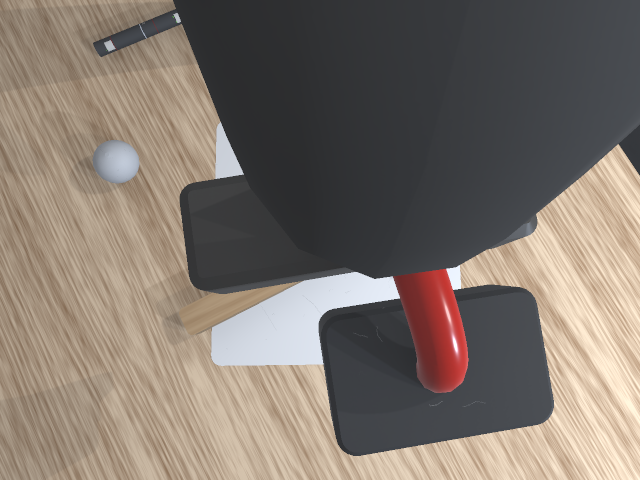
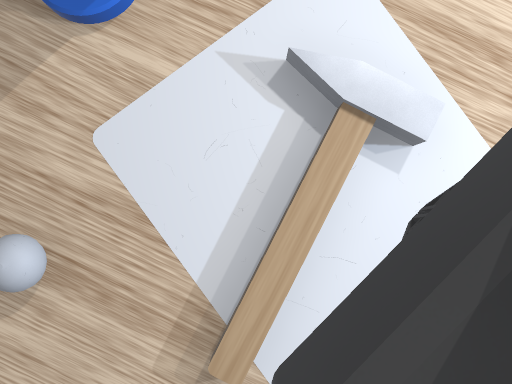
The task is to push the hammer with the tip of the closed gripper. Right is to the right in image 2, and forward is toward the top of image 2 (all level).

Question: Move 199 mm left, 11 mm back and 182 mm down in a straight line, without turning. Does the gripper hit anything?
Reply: No.
